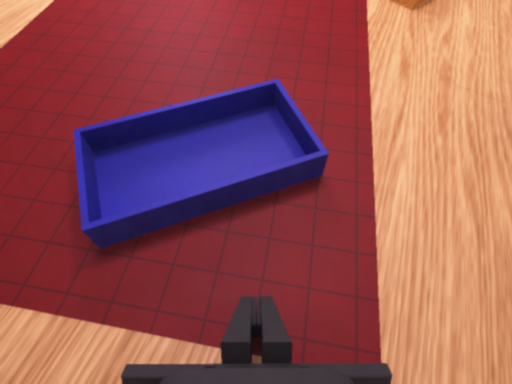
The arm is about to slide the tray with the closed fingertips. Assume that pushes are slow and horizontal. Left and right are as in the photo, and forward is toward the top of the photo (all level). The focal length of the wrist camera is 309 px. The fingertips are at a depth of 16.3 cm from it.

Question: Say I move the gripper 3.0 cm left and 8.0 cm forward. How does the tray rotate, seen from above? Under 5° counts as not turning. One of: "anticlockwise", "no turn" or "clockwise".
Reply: no turn
